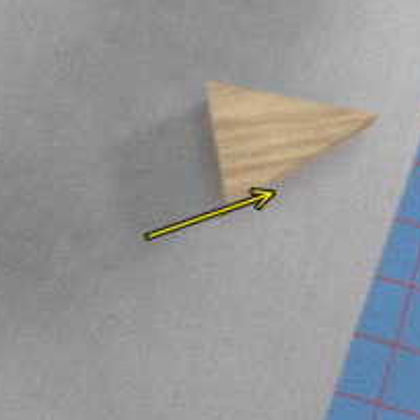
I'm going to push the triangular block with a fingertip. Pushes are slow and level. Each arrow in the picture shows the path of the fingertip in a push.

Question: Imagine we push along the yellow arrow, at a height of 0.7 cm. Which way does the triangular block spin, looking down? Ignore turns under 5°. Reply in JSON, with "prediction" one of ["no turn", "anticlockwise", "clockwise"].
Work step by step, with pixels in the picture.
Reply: The push goes from (148, 236) to (271, 193).
In the picture, it goes mostly right.
The center of mass is at (268, 140). Projected to the push's height, it's at (266, 145).
The push's line passes below the center of mass.
Pushing right, below the center of mass, turns it counterclockwise.
Answer: {"prediction": "anticlockwise"}
